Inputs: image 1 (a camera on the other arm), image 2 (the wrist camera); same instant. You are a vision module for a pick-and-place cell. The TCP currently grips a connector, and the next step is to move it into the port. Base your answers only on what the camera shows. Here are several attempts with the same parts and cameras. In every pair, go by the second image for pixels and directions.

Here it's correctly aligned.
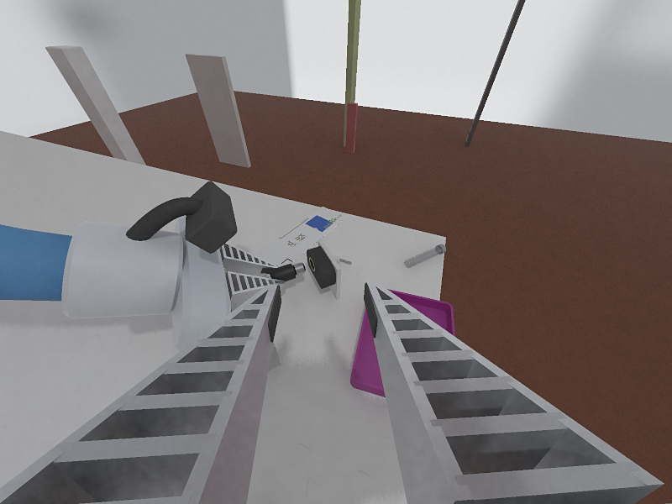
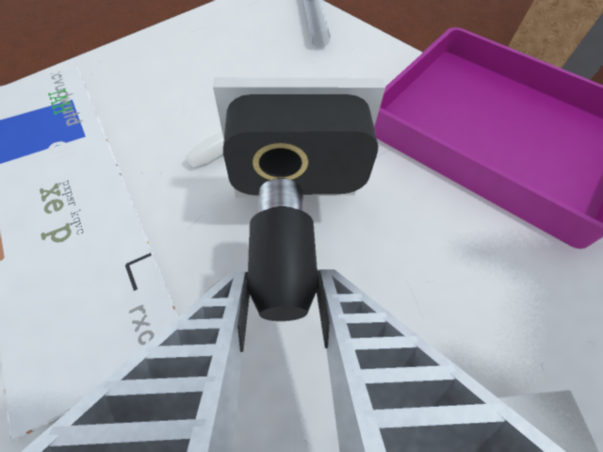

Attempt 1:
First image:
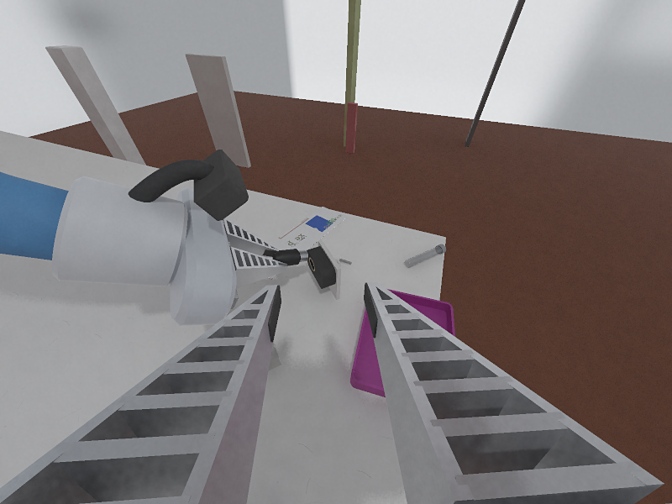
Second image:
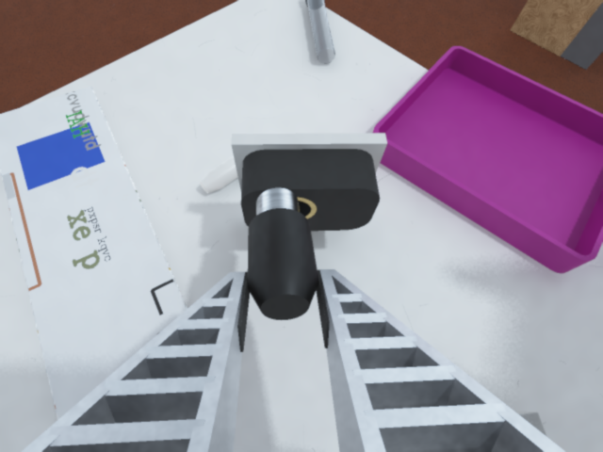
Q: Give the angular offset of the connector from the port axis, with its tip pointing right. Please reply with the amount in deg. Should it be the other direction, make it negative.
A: -2.7
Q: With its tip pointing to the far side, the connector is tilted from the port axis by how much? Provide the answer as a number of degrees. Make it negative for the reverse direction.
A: +16.4
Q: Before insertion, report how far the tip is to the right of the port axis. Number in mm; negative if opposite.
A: -5
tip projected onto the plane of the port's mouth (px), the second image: [277, 191]

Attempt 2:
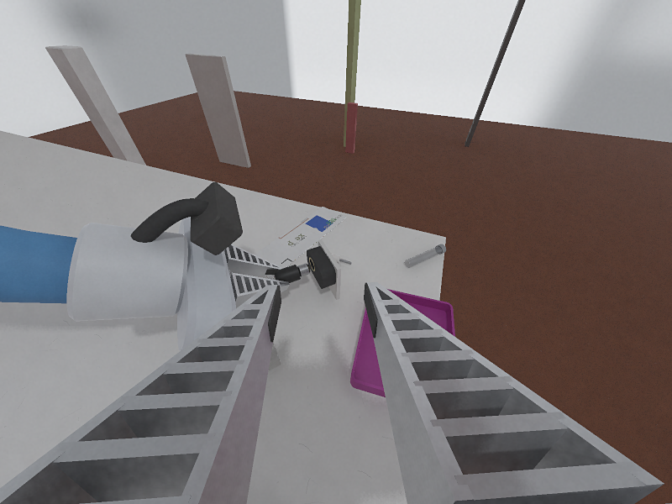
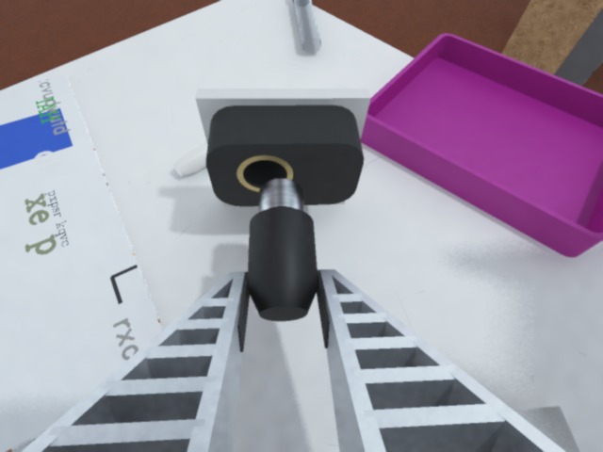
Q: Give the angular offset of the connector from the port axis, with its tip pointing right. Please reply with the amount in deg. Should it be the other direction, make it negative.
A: +0.3
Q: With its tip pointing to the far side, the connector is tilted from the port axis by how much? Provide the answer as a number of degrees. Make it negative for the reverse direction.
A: -0.3
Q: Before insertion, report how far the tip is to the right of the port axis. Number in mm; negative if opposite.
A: +5
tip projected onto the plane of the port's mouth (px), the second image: [280, 172]

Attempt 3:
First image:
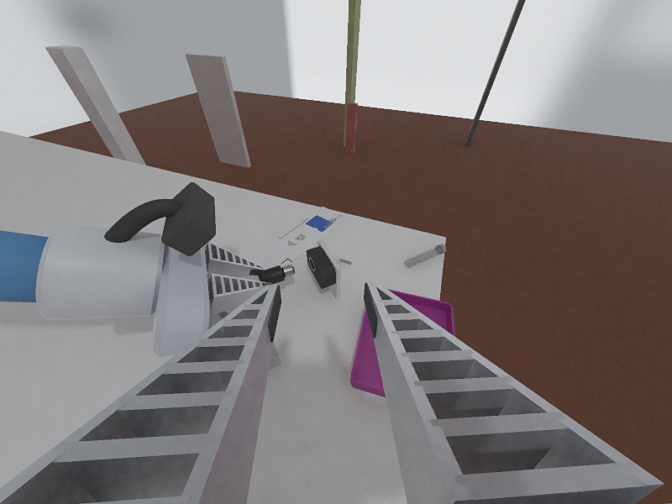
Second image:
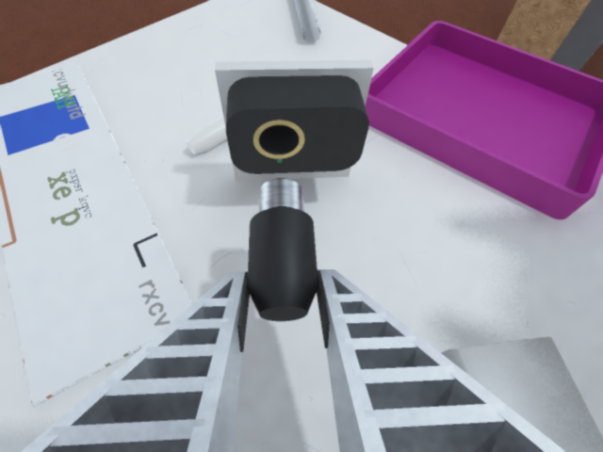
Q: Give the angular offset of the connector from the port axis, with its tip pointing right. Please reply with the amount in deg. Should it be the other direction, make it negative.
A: +1.9
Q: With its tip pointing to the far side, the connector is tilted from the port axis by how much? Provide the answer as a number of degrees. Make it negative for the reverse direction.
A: -0.9
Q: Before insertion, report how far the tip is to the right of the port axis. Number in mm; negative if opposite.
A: 0
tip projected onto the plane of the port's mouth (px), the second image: [277, 136]

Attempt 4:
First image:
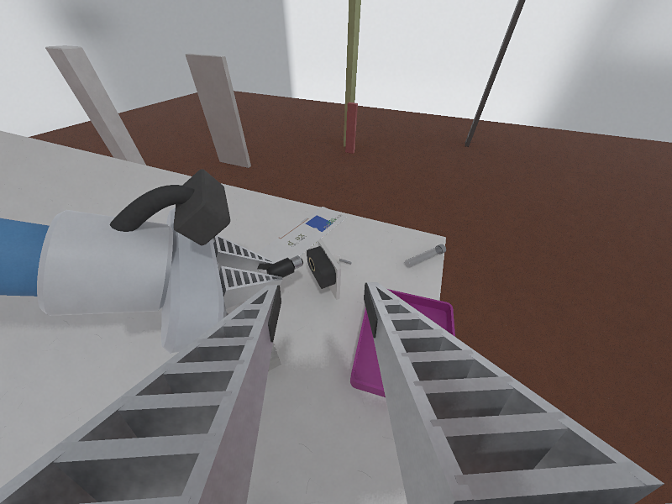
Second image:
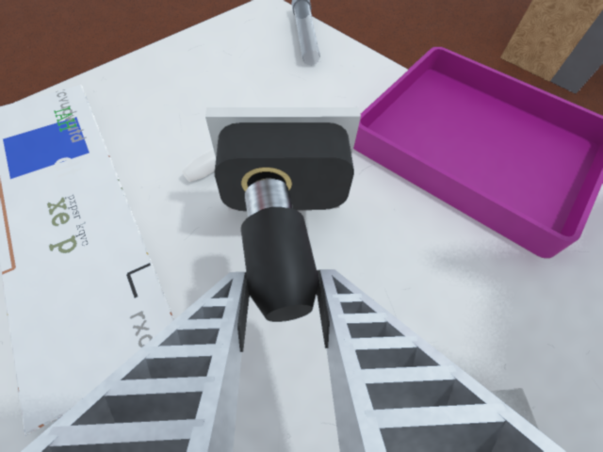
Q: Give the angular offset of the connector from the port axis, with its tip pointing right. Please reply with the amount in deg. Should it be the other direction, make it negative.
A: -8.7
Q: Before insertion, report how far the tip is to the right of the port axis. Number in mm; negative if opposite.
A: 0
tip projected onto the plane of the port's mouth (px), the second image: [266, 158]
